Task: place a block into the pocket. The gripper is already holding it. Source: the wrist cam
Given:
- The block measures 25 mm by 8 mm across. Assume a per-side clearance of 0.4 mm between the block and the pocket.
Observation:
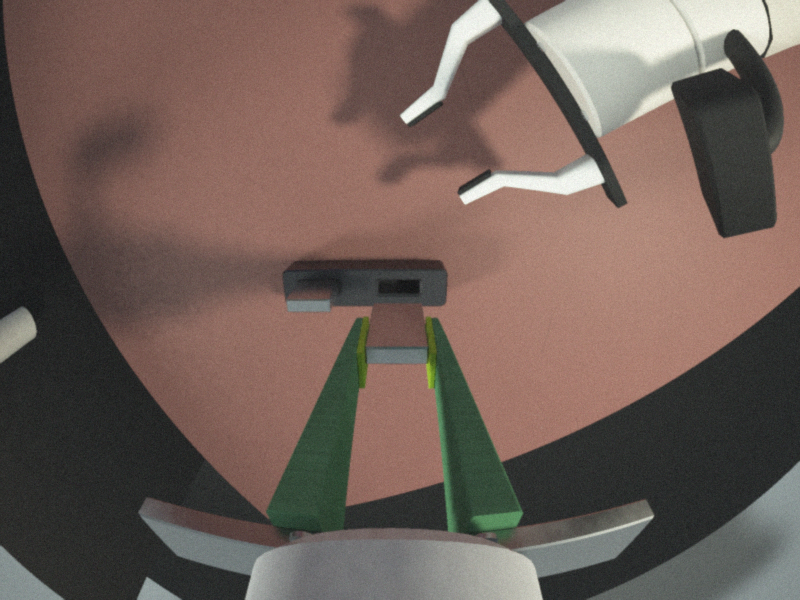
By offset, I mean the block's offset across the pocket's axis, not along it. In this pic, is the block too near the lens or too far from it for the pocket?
Too near

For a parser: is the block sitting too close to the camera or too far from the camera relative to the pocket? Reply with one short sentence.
It is too close to the camera.

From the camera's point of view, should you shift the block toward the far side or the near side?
The far side

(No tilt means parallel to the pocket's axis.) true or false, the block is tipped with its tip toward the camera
false

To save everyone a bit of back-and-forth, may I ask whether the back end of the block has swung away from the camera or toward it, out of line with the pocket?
Toward

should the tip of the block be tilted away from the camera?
no
